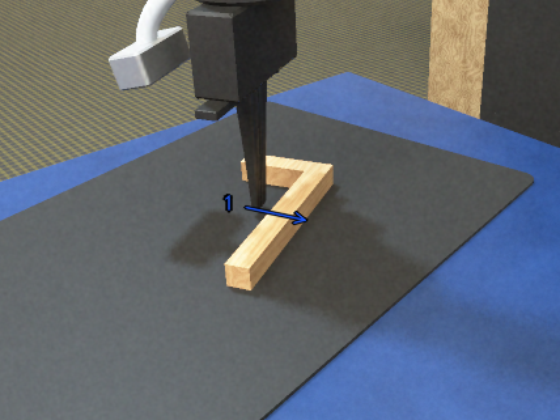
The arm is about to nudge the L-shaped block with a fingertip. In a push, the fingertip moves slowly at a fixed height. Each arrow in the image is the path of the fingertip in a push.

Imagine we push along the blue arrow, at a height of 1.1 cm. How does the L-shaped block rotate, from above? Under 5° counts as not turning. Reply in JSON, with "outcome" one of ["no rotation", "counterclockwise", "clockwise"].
{"outcome": "counterclockwise"}
